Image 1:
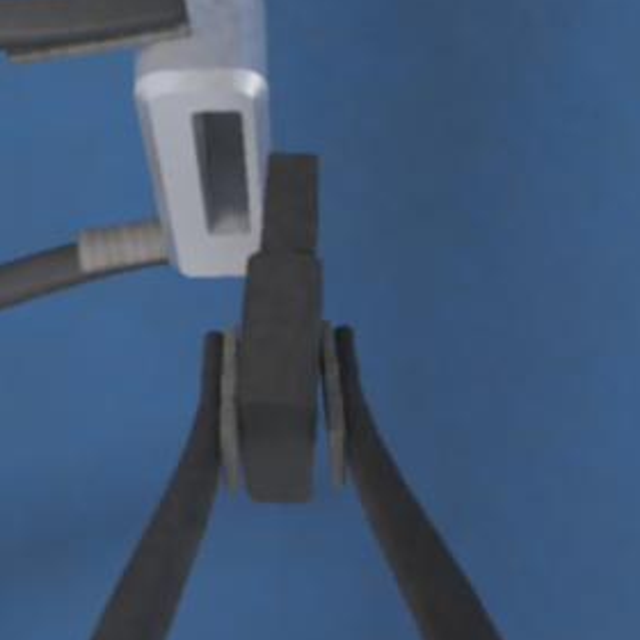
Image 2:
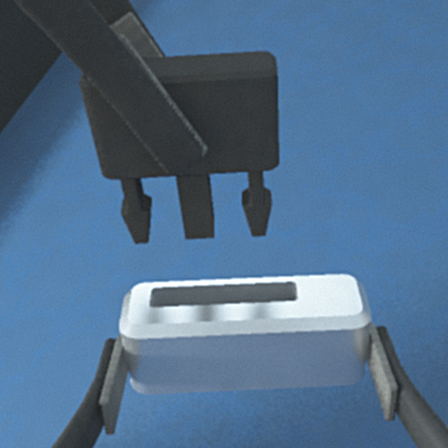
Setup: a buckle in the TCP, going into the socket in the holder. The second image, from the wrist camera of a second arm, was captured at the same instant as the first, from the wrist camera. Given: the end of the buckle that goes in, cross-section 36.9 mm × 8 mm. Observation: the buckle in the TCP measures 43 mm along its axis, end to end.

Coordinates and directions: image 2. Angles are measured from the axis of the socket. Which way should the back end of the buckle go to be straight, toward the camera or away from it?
Away from the camera, by 6.0°.
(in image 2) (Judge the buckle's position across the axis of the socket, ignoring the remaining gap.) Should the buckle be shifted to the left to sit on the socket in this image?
No
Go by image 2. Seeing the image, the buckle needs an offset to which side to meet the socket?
The right
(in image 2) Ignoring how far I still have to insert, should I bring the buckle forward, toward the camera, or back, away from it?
I should bring it forward.
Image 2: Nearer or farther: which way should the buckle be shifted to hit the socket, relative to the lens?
Nearer
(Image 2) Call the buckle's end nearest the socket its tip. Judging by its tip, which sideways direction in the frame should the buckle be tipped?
Left
